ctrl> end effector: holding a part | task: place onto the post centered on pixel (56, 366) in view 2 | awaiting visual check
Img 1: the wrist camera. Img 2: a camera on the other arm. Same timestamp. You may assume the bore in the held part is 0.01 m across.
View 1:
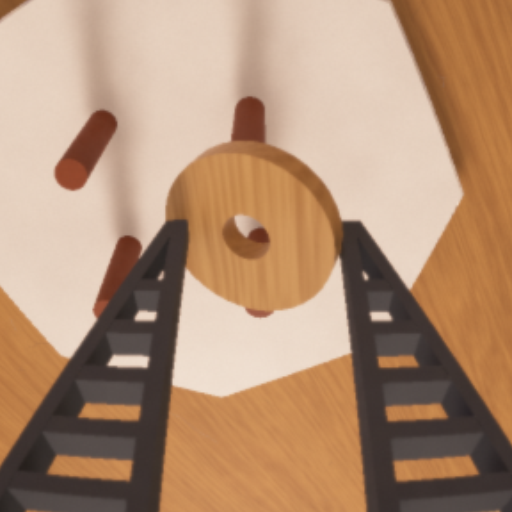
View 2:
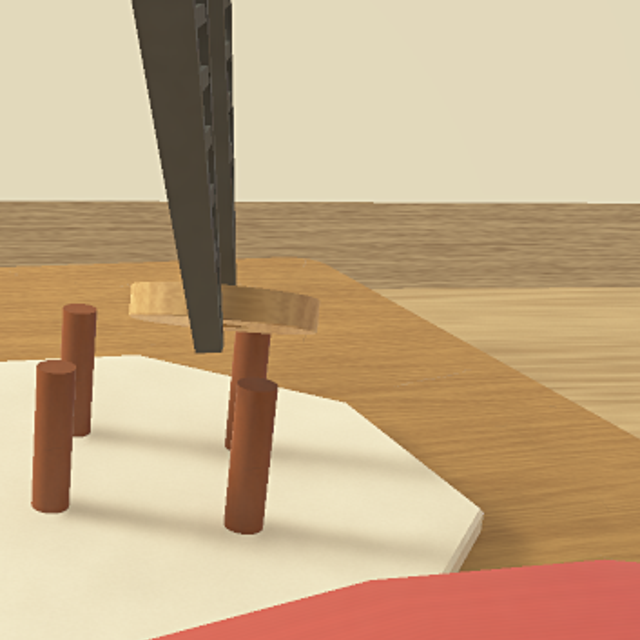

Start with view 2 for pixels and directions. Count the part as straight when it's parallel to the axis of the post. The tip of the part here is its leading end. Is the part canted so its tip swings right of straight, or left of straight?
Left
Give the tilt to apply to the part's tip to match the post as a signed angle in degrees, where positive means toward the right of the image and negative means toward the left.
+2°
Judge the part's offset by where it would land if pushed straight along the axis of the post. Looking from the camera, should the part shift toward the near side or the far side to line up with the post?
Far side
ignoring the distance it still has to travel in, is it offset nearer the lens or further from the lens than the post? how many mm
nearer the lens, 3.4 mm
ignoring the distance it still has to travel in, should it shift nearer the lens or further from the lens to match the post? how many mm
further from the lens, 3.4 mm
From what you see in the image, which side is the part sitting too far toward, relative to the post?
The right
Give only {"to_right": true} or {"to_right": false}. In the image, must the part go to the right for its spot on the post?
{"to_right": false}
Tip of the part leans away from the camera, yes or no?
No
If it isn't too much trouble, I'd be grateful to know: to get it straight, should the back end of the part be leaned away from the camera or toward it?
Toward
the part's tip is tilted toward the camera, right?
yes
